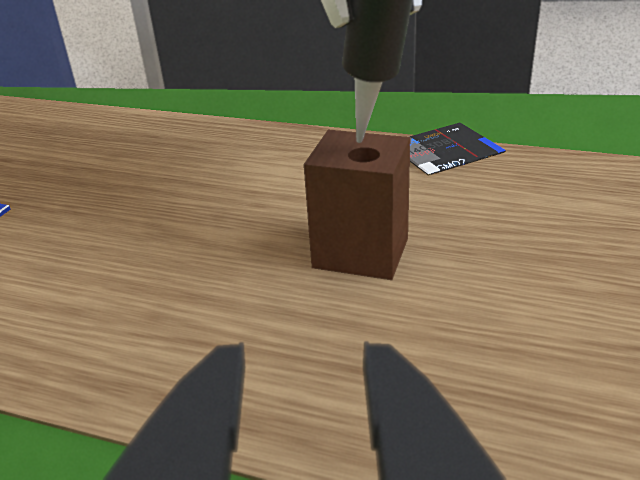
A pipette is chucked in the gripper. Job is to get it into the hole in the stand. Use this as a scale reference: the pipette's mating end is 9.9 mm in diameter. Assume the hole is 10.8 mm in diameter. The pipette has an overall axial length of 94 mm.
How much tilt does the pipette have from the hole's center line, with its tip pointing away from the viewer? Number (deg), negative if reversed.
11
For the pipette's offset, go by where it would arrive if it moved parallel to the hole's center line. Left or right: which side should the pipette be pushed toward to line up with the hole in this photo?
right
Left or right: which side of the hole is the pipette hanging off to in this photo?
left
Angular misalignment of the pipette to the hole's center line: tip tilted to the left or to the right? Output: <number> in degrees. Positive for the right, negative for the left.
-8
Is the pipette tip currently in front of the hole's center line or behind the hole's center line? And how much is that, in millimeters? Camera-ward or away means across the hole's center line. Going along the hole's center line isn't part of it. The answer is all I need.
behind, 4.0 mm
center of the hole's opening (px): [364, 154]
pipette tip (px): [359, 141]
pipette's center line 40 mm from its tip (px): [375, 32]
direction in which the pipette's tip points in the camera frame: [-0.09, 0.69, 0.72]
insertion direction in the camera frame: [0.05, 0.82, 0.57]
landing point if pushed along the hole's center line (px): [359, 149]
